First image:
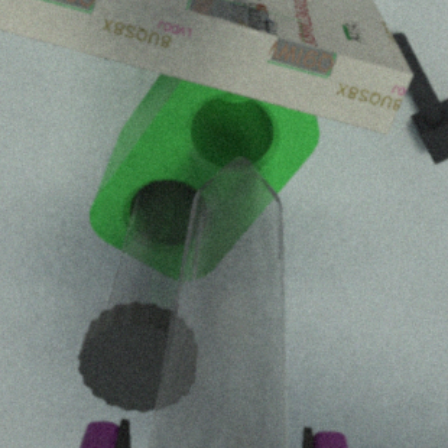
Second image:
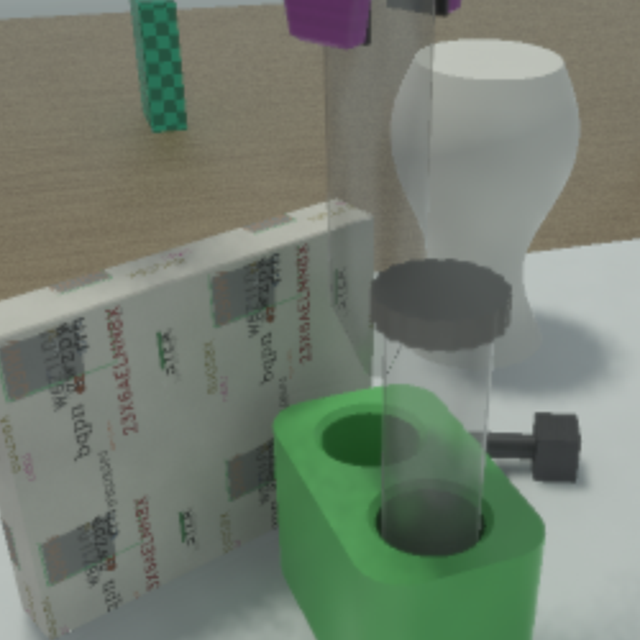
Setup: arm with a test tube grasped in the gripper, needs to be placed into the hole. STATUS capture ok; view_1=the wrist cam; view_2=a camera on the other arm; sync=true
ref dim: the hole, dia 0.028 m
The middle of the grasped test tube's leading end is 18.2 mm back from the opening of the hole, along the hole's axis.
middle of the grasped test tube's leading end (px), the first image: (240, 165)
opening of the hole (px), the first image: (231, 135)
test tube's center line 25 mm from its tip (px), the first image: (236, 217)
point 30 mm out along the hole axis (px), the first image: (227, 189)
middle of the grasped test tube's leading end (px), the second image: (376, 371)
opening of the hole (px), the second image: (370, 433)
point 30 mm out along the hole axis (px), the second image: (371, 338)
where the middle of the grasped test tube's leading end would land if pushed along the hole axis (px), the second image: (376, 427)
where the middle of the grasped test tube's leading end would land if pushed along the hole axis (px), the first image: (242, 135)
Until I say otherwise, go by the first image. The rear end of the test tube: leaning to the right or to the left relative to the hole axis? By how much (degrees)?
1 degree left
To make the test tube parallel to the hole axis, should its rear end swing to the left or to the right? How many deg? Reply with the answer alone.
1 degree right
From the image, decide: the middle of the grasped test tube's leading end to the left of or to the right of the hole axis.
right
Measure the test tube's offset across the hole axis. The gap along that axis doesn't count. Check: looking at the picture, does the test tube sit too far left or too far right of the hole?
Too far right
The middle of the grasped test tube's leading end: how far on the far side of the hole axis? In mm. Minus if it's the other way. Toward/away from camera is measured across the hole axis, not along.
-0.6
